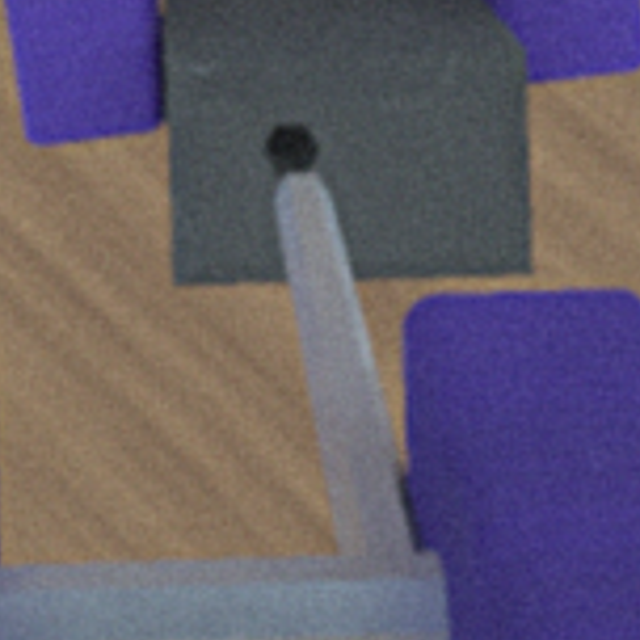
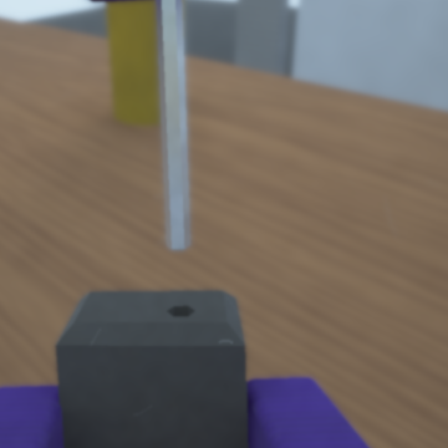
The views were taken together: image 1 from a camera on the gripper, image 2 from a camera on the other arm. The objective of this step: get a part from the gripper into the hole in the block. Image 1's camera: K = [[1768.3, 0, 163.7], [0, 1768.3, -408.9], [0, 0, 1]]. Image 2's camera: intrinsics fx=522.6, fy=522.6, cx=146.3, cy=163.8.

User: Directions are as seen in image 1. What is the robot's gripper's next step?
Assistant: It's lined up and straight, so push it straight in.
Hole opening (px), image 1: [291, 150]
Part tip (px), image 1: [301, 196]
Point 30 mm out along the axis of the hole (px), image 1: [337, 351]
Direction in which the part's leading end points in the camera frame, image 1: [0.00, 0.00, 1.00]
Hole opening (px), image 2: [181, 311]
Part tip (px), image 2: [178, 247]
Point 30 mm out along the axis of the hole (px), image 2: [172, 79]
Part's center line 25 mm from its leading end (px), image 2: [170, 49]
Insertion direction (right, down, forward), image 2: [0.05, 0.99, 0.14]
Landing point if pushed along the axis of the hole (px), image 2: [181, 311]
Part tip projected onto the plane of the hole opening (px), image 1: [291, 150]
